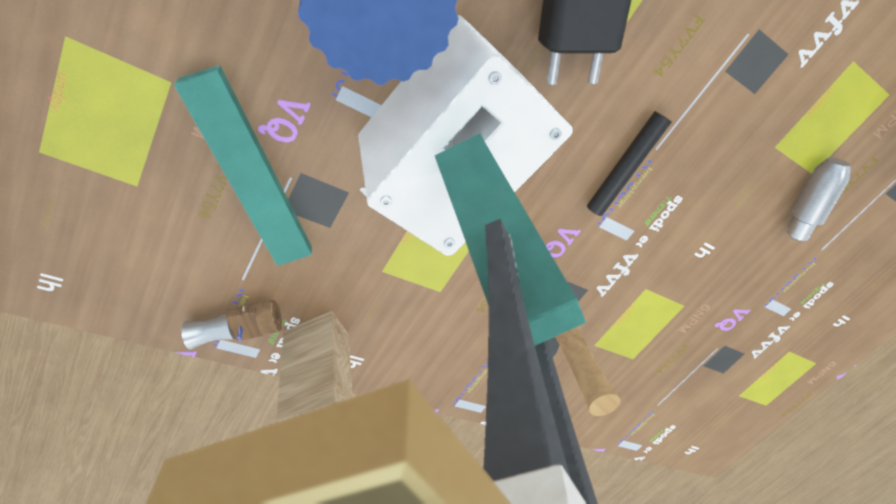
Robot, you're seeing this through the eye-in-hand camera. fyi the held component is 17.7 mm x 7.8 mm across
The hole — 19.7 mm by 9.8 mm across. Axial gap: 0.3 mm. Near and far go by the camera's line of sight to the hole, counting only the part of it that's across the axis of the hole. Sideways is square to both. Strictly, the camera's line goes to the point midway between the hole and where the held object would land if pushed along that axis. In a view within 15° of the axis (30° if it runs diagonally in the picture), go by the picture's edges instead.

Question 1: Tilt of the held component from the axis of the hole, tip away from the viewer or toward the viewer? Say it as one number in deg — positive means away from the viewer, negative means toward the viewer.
2
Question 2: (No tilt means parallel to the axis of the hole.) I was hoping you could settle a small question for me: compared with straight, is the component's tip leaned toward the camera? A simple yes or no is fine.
No
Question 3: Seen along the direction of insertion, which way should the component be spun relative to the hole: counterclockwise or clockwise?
It should be spun counterclockwise.
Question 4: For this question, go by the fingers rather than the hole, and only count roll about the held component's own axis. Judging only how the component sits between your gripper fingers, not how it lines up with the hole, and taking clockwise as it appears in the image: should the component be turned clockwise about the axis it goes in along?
No
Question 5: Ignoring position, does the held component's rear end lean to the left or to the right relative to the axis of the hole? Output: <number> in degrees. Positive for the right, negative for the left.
0
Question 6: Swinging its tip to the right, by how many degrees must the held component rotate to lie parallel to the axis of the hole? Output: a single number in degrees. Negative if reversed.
0
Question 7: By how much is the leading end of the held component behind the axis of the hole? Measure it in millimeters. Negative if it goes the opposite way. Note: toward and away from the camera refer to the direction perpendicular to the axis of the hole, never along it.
3.0
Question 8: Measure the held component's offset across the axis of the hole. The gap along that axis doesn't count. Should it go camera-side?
Yes.
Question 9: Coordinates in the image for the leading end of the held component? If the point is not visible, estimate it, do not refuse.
(461, 152)
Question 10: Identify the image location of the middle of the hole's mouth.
(473, 137)
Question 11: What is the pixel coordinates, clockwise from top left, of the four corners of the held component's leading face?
(435, 155), (478, 134), (486, 150), (443, 171)
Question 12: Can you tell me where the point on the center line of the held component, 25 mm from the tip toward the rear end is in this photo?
(475, 184)
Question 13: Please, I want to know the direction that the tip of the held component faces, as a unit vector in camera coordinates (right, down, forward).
[-0.17, -0.55, 0.82]
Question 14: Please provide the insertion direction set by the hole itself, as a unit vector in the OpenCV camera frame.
[-0.19, -0.58, 0.80]
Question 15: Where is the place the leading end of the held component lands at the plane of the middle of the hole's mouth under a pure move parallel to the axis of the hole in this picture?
(460, 152)
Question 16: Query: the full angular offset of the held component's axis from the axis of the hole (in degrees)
2
